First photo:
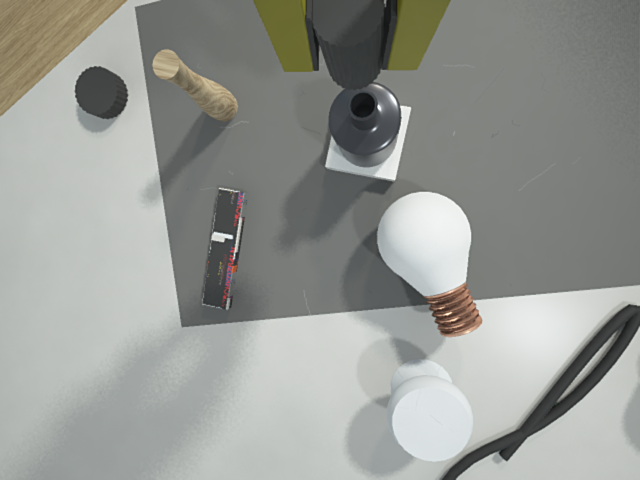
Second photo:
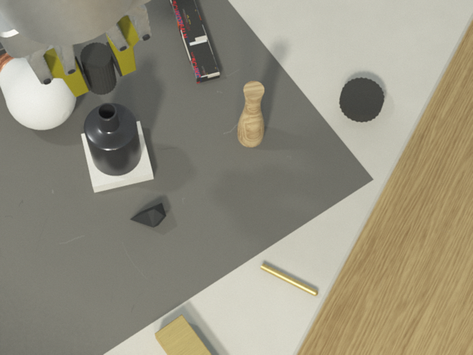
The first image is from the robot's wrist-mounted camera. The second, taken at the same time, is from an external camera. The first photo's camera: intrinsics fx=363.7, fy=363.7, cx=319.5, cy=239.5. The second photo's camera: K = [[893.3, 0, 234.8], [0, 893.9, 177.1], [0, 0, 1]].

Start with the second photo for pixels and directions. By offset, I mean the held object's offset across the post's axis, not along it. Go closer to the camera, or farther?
Farther.

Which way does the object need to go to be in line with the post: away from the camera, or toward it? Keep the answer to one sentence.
It needs to go away from the camera.

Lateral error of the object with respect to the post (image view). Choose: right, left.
Right

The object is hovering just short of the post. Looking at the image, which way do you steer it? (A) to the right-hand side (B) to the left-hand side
B

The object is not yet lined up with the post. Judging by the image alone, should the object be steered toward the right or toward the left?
Toward the left
